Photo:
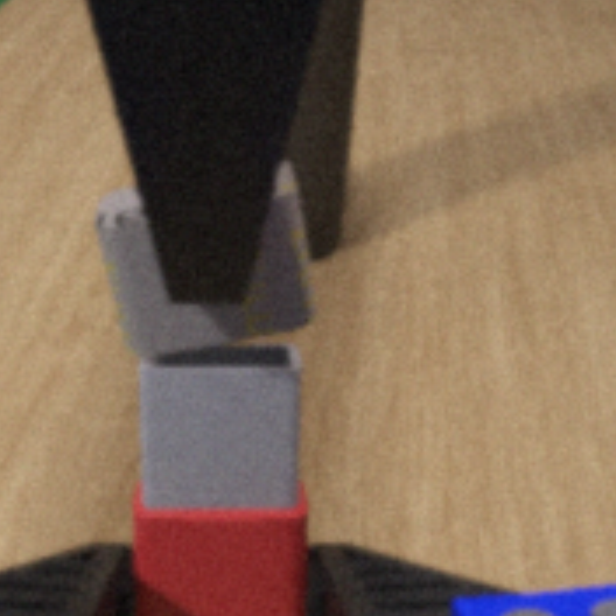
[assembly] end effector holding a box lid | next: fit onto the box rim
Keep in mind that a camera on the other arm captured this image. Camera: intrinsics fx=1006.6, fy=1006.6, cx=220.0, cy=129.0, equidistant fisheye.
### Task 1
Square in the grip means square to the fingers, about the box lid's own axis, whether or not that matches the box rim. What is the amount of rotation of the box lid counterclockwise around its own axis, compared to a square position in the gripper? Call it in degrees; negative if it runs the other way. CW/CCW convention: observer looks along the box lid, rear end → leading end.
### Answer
-1
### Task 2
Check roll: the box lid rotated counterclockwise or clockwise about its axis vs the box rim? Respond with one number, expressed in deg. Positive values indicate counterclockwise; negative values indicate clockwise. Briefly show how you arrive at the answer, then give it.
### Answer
Across its leading end, its midline runs from (127, 336) to (315, 302)
Matched to the box rim, that would run from (127, 336) to (315, 303)
So it's rolled about 0°
So: 0
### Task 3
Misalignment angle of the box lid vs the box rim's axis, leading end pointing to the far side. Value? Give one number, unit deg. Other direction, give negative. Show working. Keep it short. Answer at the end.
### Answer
If it were straight, the box lid would be seen about 73° from end-on
It's seen about 64° from end-on
Its rear end leans 73 - 64 = 9° to the near side, so its leading end points to the far side
So: 9
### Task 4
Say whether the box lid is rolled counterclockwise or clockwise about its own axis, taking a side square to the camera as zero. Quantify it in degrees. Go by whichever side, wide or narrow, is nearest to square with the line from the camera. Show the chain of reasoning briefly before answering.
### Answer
Across its leading end, its midline runs from (127, 336) to (315, 302)
Square to the camera, that would run from (127, 339) to (314, 300)
So it's rolled about 4° clockwise
So: 4 degrees clockwise
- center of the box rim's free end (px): (220, 356)
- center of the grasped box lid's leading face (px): (220, 320)
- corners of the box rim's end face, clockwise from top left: (143, 343), (297, 343), (303, 369), (137, 369)
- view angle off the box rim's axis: 71 degrees
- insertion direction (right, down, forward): [0.00, 0.99, 0.11]
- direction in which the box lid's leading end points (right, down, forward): [0.19, 0.95, 0.26]
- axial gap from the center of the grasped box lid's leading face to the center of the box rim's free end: 3.9 mm
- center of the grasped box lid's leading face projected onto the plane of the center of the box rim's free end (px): (220, 351)
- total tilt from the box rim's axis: 14 degrees
